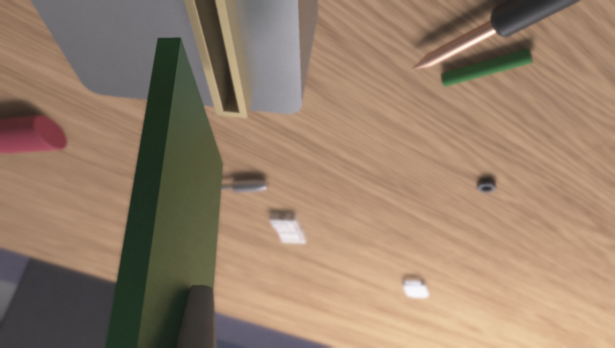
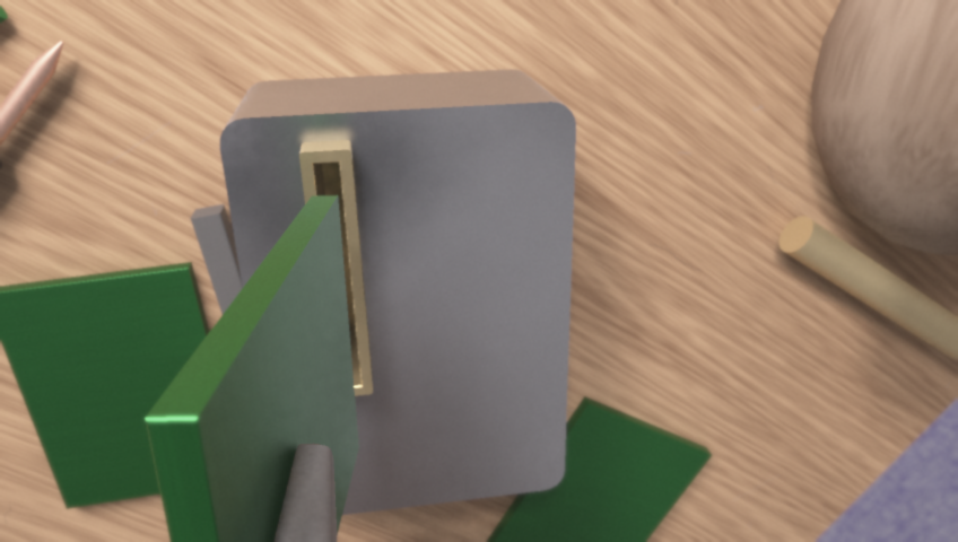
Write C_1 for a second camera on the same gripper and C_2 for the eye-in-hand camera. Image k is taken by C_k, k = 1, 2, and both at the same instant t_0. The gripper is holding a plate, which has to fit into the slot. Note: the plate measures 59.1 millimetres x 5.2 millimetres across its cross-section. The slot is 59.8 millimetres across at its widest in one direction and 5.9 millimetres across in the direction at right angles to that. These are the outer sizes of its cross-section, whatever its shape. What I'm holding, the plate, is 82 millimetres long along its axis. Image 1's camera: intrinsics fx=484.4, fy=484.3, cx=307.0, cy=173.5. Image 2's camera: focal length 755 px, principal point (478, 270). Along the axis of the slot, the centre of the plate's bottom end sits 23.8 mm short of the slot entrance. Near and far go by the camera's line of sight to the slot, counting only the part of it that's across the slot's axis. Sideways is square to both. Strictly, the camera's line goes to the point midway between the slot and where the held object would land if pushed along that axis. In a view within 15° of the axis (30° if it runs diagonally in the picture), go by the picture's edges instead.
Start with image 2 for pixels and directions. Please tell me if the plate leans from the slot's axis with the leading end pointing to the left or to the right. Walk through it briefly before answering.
Leading end at (337, 329)
50 mm back along its center line: (281, 471)
If it were straight, that would be at (332, 483)
The difference has a component of 51.7 px to the left
At about 6.7 px/mm, that's 51.7 / 6.7 = 7.7 mm
Its back end leans asin(7.7 / 50) = 9° that way, so its leading end points to the right
Answer: Right

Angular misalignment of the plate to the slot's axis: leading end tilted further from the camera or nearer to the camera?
Further

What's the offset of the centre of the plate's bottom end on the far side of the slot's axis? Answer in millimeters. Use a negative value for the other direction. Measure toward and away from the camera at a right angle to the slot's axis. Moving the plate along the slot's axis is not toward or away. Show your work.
Image 2: leading end at (337, 329), slot at (338, 282)
Image 1: leading end at (196, 112), slot at (216, 50)
Let g be the gap along the axis, d the offset away from image 2's camera, and s the offset to the right in image 2
s ≈ -0.1 mm
In image 2 it looks 10.0 mm out along the axis: 0.42 g + 0.91 d = 10.0
In image 1 it looks 17.8 mm out along the axis: 0.75 g - 0.64 d + 0.17 s = 17.8
Solving: g = 23.8 mm, d = 0.0 mm
Answer: 0.0

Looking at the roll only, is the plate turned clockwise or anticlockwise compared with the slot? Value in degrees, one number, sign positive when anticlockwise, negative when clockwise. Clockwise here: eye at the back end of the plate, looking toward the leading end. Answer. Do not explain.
-1
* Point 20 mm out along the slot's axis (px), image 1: (200, 101)
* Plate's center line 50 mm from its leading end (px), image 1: (177, 292)
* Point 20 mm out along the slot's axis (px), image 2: (337, 320)
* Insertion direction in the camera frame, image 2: [-0.16, -0.40, 0.90]
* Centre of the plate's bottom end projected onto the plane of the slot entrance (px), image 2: (338, 282)
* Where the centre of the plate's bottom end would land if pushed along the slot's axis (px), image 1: (216, 50)

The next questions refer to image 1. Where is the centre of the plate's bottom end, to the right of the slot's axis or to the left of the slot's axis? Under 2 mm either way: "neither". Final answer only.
neither
